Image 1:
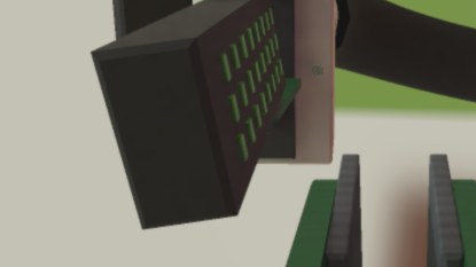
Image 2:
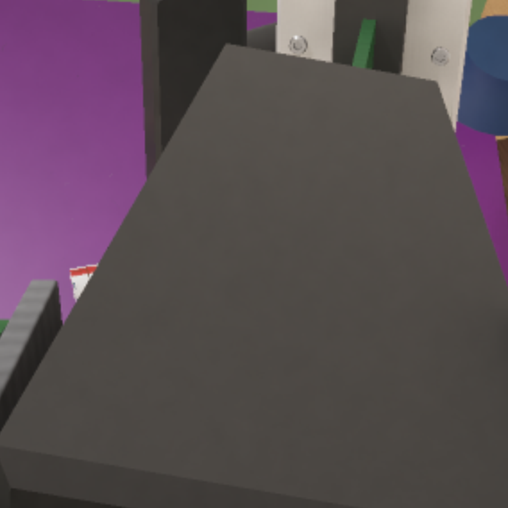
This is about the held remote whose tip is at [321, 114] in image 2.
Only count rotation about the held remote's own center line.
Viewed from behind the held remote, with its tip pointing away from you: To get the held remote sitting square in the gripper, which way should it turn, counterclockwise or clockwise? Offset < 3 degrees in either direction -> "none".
counterclockwise
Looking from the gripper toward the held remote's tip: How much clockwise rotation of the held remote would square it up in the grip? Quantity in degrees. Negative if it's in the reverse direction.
-9
